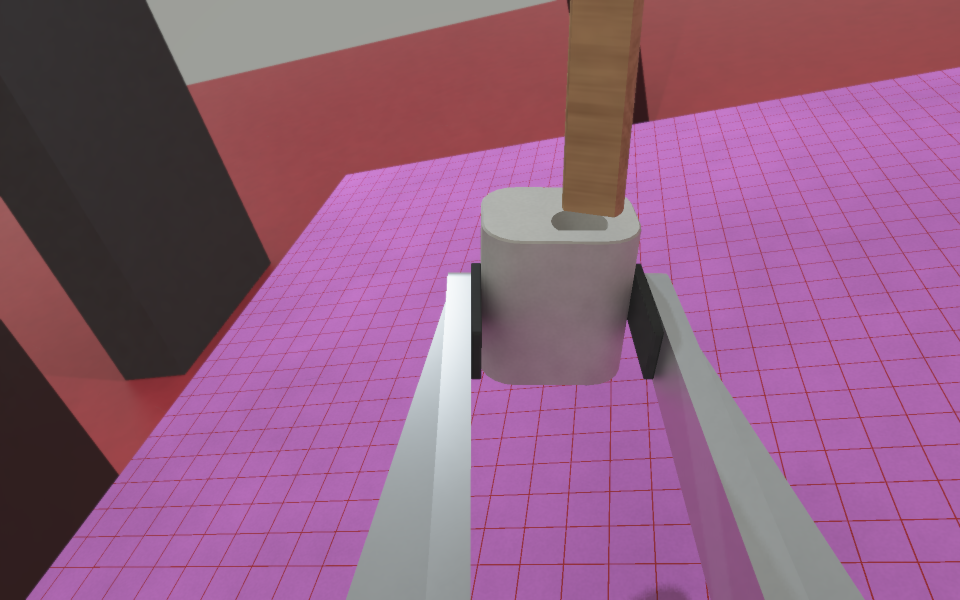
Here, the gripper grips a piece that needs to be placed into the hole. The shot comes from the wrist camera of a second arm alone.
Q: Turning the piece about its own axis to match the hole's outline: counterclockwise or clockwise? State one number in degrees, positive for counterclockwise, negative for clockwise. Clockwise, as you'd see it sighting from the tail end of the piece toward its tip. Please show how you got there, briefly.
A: Across its tip, its midline runs from (562, 202) to (623, 210)
Matched to the hole, that would run from (562, 207) to (623, 205)
So it's rolled about 21° clockwise
So: 21

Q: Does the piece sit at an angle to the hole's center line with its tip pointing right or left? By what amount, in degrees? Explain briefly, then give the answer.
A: Tip at (592, 206)
30 mm back along its center line: (604, 37)
If it were straight, that would be at (611, 37)
The difference has a component of 7.5 px left
At about 6.33 px/mm, that's 7.5 / 6.33 = 1.2 mm
Its tail end leans asin(1.2 / 30) = 2° that way, so its tip points right
So: right, 2°

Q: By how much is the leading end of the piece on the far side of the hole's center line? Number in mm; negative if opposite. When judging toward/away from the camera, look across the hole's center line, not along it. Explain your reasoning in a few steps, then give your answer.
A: Tip at (592, 206), hole at (579, 222)
Gap along the axis ≈ 9.5 mm
Pushed straight in, it lands at (587, 250)
Its miss has a component of 27.2 px closer to the camera
Scale that way ≈ 2.45 px/mm
Offset = 27.2 / 2.45 = 11.1 mm
So: -11.1
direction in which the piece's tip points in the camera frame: [0.03, 0.82, 0.57]
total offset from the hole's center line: 11.3 mm
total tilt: 2°
